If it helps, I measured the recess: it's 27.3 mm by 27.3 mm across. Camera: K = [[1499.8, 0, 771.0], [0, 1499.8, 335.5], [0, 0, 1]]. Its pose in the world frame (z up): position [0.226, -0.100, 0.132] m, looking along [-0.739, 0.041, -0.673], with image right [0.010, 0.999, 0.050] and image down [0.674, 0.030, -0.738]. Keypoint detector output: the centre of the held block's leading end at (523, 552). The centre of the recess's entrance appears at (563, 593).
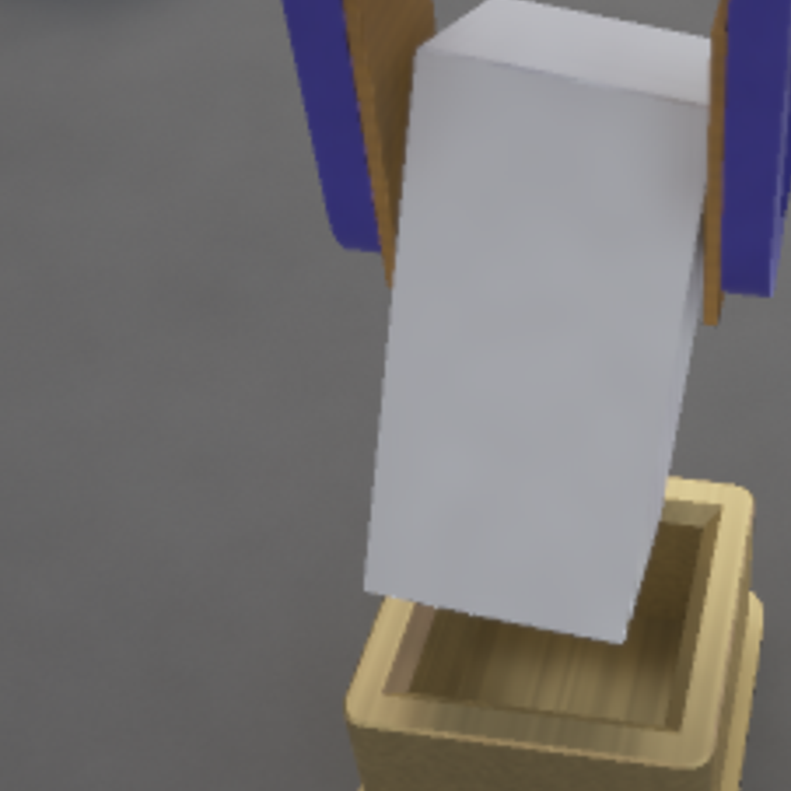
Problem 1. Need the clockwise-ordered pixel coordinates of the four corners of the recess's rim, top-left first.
(474, 487), (703, 515), (664, 714), (405, 681)
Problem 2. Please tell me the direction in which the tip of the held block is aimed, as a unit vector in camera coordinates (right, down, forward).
[-0.19, 0.90, 0.39]
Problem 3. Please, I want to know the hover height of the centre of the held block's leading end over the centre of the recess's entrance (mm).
7.9 mm
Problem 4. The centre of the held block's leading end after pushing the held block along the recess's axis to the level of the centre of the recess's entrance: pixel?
(527, 598)
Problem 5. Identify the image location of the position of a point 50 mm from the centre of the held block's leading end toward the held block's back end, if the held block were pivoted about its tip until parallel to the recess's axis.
(486, 171)
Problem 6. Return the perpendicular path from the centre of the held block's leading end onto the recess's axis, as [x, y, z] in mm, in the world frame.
[-0.8, 3.8, 0.0]
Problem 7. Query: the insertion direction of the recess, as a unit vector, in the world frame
[0.00, 0.00, -1.00]
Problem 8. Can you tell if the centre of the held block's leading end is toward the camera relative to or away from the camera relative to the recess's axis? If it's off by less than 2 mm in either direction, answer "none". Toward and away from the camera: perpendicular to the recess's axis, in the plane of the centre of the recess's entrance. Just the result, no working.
none
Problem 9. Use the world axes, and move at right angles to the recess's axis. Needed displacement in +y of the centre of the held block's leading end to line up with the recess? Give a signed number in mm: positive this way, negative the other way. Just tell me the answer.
3.8
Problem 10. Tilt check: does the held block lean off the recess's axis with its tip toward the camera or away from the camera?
Toward
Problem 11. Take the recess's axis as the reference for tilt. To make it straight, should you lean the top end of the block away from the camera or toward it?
toward
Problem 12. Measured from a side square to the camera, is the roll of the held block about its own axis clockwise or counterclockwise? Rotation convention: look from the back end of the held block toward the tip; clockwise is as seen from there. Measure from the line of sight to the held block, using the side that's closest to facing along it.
Clockwise
